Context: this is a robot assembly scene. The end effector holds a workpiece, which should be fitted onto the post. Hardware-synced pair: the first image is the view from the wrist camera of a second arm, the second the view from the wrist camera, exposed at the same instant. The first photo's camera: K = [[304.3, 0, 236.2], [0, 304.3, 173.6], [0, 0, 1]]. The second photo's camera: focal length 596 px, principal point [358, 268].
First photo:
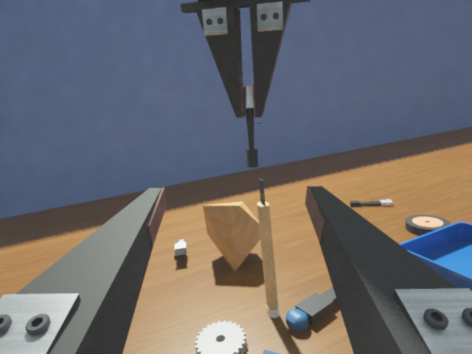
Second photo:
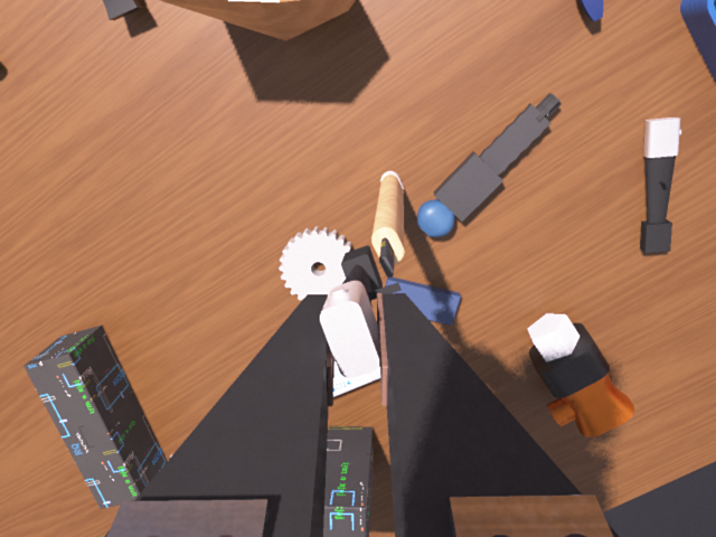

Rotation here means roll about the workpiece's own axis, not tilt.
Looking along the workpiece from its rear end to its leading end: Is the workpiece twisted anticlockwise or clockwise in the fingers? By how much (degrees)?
Anticlockwise, 19°
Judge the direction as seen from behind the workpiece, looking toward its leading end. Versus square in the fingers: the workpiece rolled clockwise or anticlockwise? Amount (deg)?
Anticlockwise, 19°
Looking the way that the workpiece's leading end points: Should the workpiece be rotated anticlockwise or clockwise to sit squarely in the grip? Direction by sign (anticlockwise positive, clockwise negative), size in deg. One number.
-19
